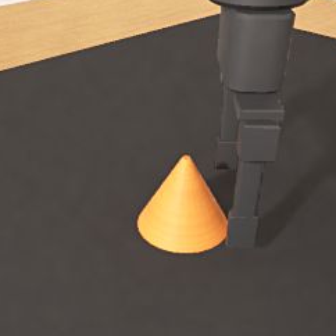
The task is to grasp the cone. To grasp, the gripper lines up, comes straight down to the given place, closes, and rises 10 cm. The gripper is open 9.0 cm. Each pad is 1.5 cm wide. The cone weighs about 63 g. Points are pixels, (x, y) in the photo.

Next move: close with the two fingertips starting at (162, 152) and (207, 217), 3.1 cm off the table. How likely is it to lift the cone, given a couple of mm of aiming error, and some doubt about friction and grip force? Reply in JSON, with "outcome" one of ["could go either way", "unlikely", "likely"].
{"outcome": "could go either way"}
